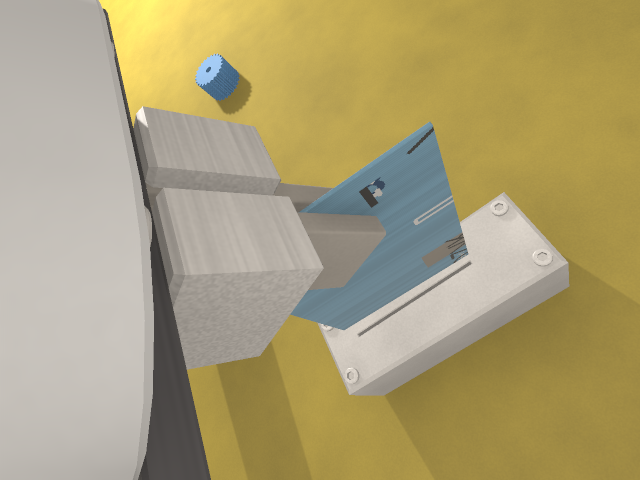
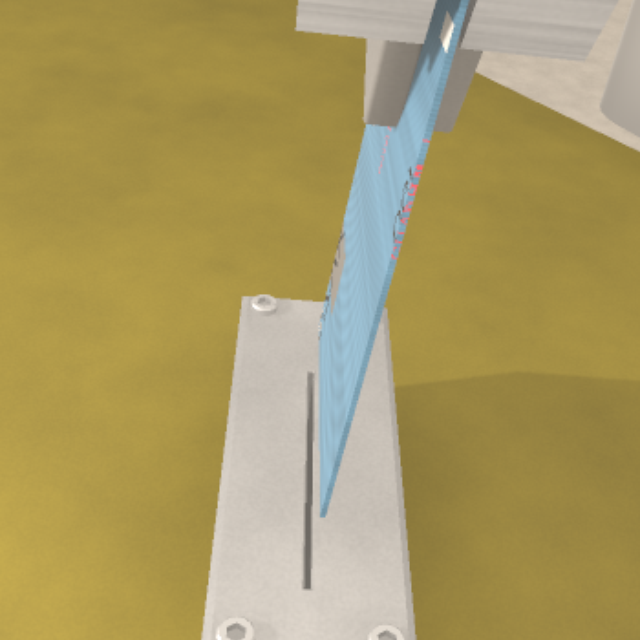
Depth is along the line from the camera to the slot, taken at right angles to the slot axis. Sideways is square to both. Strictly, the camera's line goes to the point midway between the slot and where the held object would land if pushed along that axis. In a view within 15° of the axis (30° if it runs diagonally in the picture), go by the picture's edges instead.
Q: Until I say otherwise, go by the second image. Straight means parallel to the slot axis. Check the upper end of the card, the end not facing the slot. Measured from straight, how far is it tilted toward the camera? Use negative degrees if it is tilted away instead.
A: -6°
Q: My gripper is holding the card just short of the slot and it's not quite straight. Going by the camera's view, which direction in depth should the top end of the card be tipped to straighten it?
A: Toward the camera
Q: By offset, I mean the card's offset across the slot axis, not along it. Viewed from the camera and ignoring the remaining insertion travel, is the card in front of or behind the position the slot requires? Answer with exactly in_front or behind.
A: behind
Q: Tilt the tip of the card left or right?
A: Right
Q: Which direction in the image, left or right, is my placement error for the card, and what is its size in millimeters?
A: Right, 0.7 mm
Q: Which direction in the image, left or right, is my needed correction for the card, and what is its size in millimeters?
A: Left, 0.7 mm
